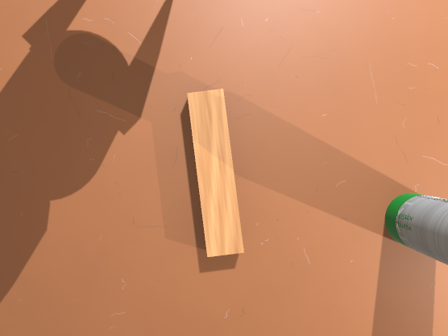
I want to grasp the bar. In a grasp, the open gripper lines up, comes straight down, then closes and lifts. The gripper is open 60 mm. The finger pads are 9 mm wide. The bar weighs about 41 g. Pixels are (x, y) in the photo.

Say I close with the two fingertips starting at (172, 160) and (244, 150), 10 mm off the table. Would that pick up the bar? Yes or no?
Yes
